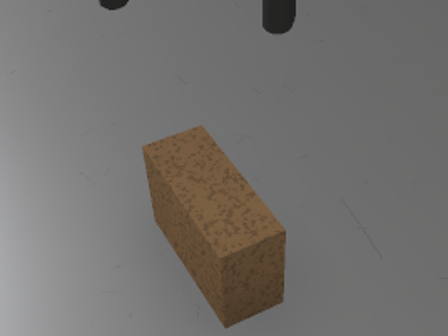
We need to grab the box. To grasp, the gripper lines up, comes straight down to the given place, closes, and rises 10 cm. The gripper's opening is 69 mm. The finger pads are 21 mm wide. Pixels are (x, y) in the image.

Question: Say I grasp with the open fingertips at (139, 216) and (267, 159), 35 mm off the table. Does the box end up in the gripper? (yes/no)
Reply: yes
